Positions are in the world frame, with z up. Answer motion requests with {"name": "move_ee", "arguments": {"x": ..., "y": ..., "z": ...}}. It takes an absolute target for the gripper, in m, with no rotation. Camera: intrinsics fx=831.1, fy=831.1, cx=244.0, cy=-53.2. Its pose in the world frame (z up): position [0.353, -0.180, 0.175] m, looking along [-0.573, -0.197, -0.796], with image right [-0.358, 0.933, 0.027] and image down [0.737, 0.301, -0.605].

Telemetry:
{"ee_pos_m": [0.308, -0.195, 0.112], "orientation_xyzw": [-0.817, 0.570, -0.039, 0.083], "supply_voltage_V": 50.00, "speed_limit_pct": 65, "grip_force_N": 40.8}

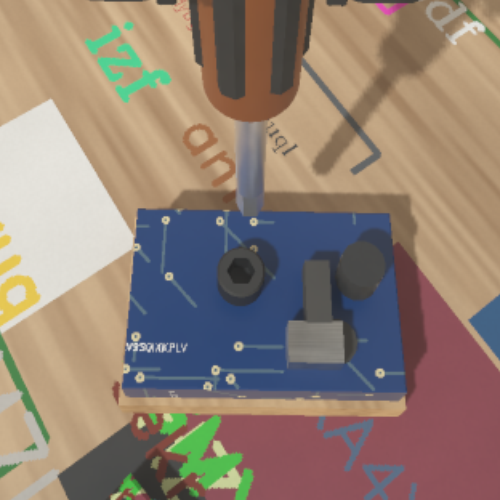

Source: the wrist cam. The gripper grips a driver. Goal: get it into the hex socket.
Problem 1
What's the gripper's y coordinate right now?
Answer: -0.195 m
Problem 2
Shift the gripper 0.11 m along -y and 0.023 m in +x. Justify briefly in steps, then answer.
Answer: Now at [0.308, -0.195, 0.112]
Move by [0.023, -0.110, 0.000]
x: 0.308 + 0.023 = 0.331
y: -0.195 - 0.110 = -0.305
z: 0.112 + 0.000 = 0.112
Answer: {"name": "move_ee", "arguments": {"x": 0.331, "y": -0.305, "z": 0.112}}
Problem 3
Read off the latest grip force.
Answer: 40.8 N
